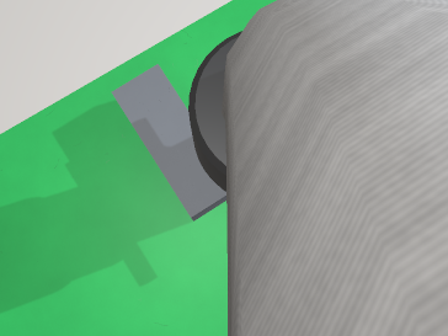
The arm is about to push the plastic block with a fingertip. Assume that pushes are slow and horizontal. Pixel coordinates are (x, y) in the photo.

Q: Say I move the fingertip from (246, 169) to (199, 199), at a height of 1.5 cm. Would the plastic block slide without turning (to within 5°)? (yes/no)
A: no
